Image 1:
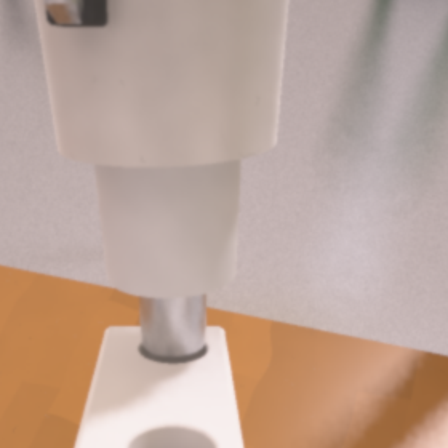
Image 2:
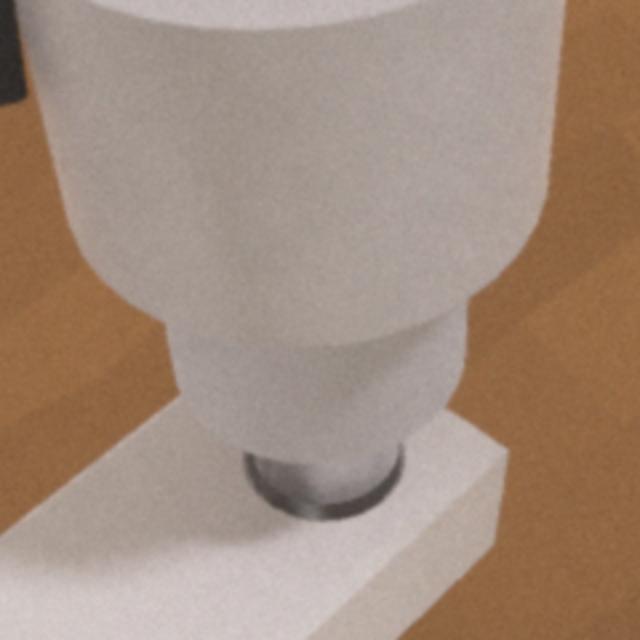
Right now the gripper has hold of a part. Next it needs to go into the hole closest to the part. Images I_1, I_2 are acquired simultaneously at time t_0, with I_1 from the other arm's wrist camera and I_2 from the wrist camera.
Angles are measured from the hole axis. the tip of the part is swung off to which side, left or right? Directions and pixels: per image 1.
right
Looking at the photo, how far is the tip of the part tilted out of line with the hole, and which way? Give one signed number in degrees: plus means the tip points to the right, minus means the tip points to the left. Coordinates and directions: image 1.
2°
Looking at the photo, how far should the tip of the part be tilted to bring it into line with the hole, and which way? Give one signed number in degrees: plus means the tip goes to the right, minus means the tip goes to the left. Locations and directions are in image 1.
-2°
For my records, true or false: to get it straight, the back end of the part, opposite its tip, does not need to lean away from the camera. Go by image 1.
False
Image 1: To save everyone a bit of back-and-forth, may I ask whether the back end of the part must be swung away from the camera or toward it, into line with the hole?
Away
